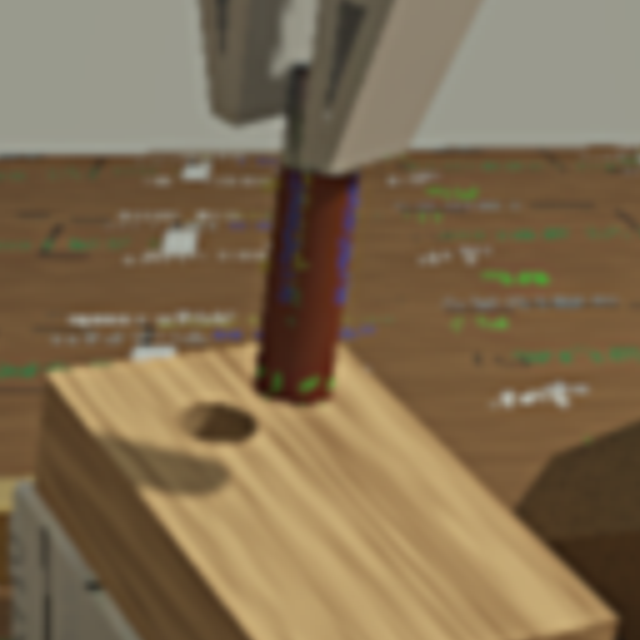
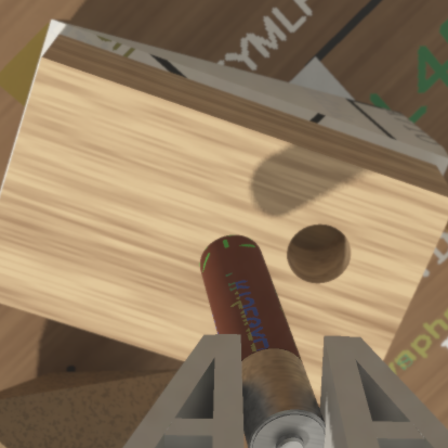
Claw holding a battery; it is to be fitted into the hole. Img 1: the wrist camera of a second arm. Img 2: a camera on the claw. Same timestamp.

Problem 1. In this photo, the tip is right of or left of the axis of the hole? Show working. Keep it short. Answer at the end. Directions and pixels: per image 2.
Tip at (230, 260), hole at (318, 254)
Gap along the axis ≈ 13.7 mm
Pushed straight in, it lands at (230, 229)
Its miss has a component of 85.1 px left
Scale that way ≈ 5.64 px/mm
Offset = 85.1 / 5.64 = 15.1 mm
So: left

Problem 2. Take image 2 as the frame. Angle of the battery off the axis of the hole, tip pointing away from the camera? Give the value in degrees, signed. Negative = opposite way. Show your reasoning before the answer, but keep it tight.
Tip at (230, 260)
30 mm back along its center line: (267, 375)
If it were straight, that would be at (231, 348)
The difference has a component of 32.5 px farther from the camera
At about 6.37 px/mm, that's 32.5 / 6.37 = 5.1 mm
Its back end leans asin(5.1 / 30) = 10° that way, so its tip points closer to the camera
So: -10

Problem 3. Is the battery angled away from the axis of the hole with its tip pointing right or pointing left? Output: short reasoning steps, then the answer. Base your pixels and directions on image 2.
Tip at (230, 260)
30 mm back along its center line: (267, 375)
If it were straight, that would be at (231, 348)
The difference has a component of 32.2 px right
At about 7.19 px/mm, that's 32.2 / 7.19 = 4.5 mm
Its back end leans asin(4.5 / 30) = 9° that way, so its tip points left
So: left

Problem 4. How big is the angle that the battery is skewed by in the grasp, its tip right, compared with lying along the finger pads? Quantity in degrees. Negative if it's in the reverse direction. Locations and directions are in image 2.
-10

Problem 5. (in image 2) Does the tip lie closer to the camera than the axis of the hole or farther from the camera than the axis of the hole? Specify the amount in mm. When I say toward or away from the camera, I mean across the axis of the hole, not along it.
closer, 6.5 mm

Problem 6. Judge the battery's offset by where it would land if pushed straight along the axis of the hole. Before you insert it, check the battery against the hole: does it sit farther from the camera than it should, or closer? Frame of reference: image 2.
Closer
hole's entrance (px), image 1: (217, 422)
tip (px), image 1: (291, 395)
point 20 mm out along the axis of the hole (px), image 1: (236, 295)
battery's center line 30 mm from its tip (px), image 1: (319, 171)
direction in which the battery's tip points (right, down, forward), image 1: [-0.13, 0.98, 0.15]
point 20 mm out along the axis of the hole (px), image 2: (329, 303)
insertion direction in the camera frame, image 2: [0.00, -0.35, 0.94]
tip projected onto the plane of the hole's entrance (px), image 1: (277, 484)
